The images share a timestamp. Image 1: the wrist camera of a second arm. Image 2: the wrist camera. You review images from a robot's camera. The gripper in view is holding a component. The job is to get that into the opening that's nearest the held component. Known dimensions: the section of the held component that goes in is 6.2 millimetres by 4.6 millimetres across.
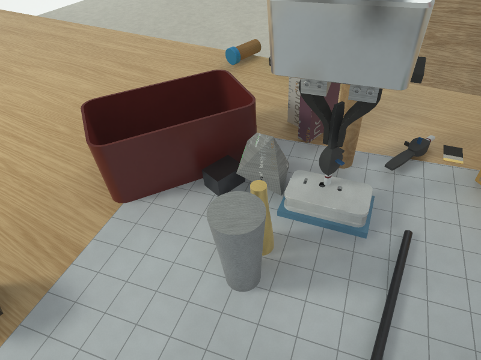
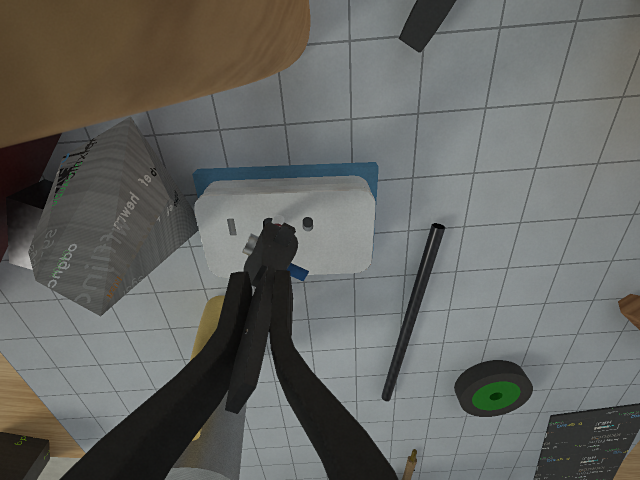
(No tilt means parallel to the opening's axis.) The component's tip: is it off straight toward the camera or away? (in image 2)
Away, by 2°.
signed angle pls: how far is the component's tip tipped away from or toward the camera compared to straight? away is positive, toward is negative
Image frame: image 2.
+2°
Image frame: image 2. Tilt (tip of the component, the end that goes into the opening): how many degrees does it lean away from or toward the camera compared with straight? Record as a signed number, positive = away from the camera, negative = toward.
2°
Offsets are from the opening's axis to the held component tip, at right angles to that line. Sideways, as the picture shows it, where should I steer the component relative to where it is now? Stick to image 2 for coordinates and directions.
Further left
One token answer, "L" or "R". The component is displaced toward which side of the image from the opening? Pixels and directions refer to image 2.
R
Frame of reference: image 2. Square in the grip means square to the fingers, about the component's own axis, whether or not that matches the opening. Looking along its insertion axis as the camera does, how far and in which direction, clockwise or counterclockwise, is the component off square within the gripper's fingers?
It's 31° clockwise off square in the fingers.
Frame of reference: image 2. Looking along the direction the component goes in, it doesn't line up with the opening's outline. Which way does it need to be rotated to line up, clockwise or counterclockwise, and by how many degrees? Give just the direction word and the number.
counterclockwise 31
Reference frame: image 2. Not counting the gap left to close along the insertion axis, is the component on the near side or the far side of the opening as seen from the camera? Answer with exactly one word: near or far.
near
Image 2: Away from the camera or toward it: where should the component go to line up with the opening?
Away from it
